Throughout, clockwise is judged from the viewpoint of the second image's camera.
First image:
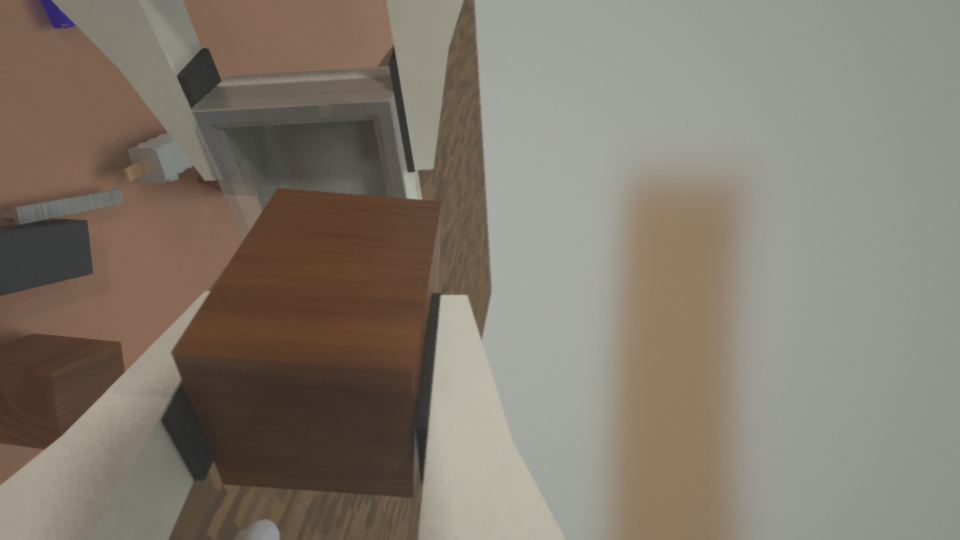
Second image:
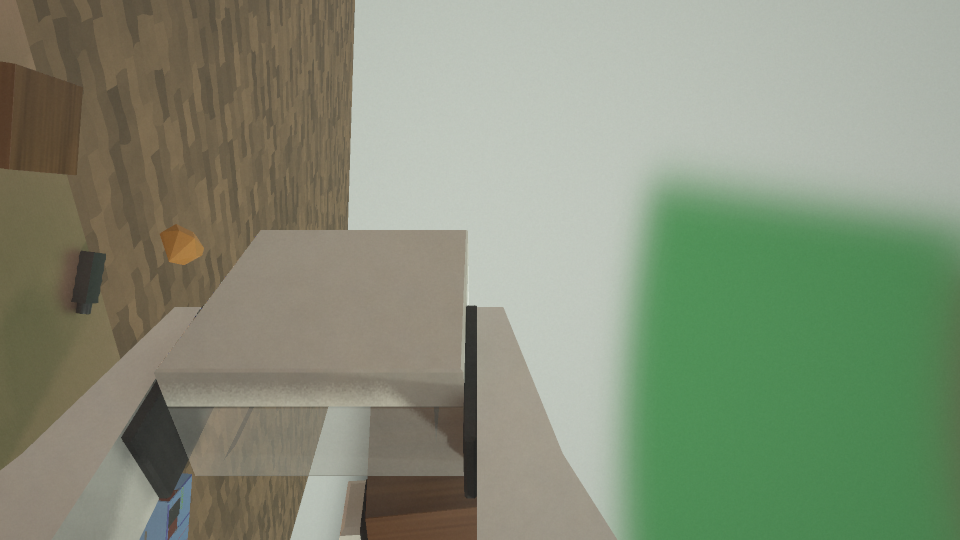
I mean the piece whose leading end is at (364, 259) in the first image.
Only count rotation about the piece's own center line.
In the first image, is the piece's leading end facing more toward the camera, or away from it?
away

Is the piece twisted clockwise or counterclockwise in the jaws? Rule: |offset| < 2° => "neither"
counterclockwise

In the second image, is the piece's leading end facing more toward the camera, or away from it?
toward
